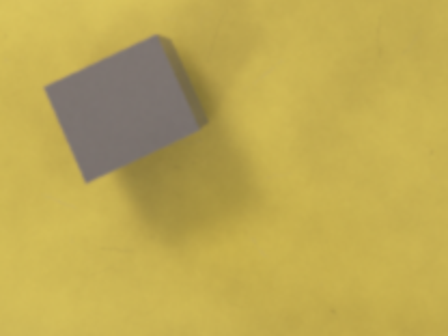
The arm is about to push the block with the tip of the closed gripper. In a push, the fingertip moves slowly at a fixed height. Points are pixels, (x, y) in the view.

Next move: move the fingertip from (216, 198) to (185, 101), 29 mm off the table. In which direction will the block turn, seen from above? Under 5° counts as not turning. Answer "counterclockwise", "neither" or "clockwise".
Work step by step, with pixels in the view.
In the view, it goes mostly up.
The center of mass is at (132, 105).
The push's line passes right of the center of mass.
Pushing up, right of the center of mass, turns it counterclockwise.
Answer: counterclockwise
